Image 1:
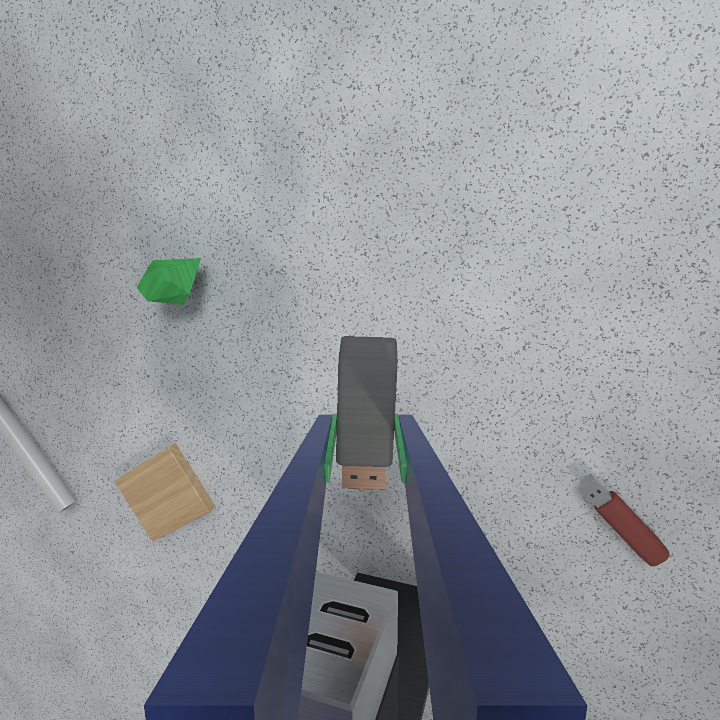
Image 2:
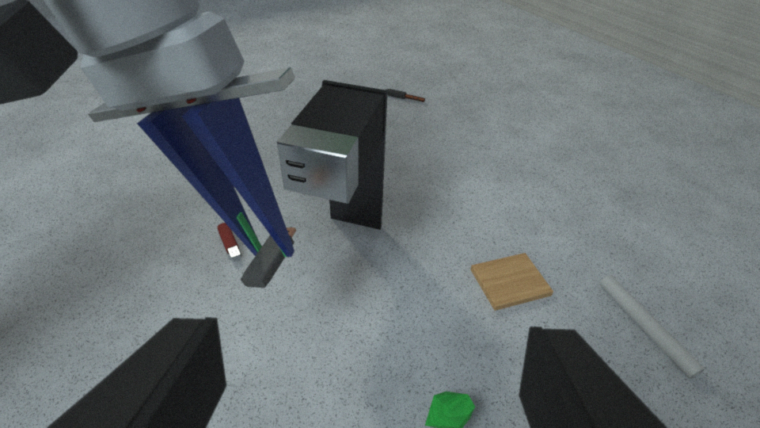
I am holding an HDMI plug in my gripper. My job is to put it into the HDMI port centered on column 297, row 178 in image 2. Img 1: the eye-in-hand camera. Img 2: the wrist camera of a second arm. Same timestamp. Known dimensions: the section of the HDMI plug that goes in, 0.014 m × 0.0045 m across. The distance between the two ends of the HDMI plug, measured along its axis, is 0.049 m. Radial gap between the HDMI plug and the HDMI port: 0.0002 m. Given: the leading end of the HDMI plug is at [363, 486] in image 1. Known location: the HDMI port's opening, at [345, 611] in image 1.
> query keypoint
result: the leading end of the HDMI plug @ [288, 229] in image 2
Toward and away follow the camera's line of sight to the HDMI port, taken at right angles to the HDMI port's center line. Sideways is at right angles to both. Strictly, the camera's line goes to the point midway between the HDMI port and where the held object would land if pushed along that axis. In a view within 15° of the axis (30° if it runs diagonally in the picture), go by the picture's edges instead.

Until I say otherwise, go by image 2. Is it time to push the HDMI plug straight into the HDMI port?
No. Swing the HDMI plug's back end 2° toward the camera, pivoting on its leading end. Roll it 19° clockwise, as seen from its back end. Shift the HDMI plug 14.3 mm left and 19.7 mm toward the camera. Then push it straight in.
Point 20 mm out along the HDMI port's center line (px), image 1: [344, 551]
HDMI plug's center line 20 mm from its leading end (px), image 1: [365, 428]
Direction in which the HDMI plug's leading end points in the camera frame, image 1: [-0.04, 0.98, 0.22]
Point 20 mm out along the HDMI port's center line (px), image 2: [284, 196]
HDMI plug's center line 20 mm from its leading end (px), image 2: [274, 249]
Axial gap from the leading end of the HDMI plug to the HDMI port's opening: 27.0 mm
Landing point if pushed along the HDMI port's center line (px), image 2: [303, 205]
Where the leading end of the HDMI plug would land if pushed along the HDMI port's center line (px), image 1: [363, 558]
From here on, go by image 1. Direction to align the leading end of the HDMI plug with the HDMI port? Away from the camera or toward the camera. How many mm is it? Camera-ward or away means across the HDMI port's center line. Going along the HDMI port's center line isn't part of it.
Toward, 23.7 mm
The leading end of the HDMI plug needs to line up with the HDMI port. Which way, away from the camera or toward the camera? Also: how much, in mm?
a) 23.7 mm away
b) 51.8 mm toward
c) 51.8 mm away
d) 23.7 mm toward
d
